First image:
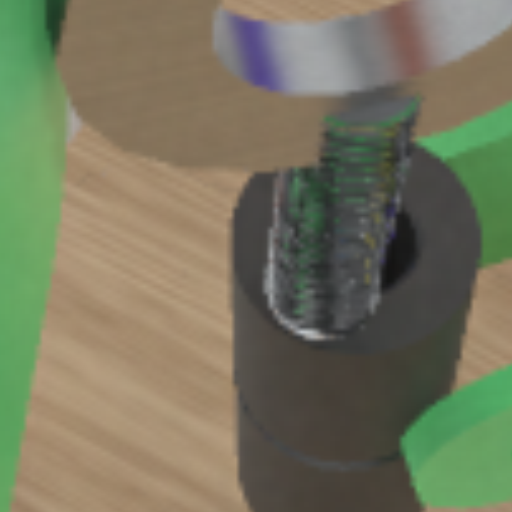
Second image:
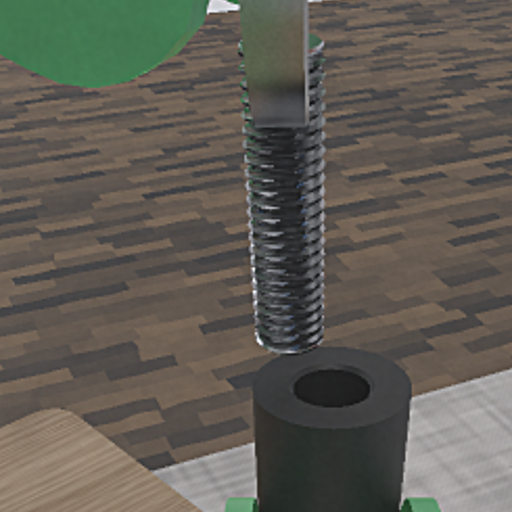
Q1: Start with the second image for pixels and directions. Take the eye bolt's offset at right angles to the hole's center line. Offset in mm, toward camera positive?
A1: -4.1 mm
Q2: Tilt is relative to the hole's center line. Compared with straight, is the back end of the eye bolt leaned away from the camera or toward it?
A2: Toward the camera
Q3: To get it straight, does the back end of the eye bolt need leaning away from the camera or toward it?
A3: Away from the camera
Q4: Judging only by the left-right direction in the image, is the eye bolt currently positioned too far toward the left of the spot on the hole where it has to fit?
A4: Yes
